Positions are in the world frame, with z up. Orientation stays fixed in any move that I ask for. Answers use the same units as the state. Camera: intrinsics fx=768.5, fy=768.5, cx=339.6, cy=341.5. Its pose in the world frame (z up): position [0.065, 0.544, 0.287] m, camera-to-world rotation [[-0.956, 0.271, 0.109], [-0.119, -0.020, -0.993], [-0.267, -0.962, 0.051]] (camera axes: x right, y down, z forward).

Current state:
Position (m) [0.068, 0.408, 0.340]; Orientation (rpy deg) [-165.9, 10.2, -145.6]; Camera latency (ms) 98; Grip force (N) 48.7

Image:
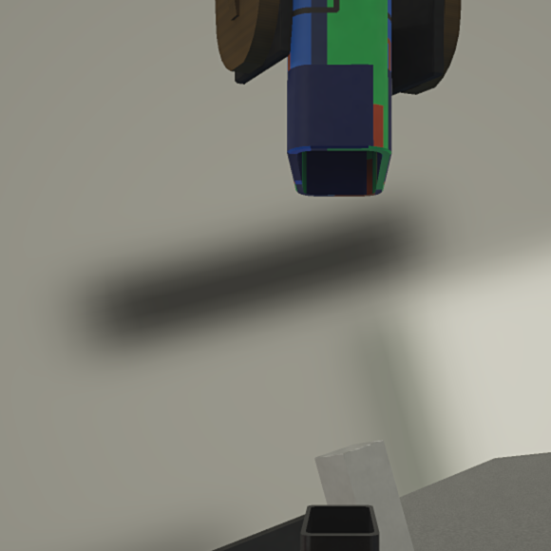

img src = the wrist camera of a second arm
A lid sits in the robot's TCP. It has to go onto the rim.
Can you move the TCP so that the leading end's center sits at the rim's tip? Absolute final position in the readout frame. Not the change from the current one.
[0.084, 0.410, 0.282]
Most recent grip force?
48.7 N
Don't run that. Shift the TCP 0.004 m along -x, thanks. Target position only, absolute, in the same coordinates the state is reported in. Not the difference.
[0.064, 0.408, 0.340]
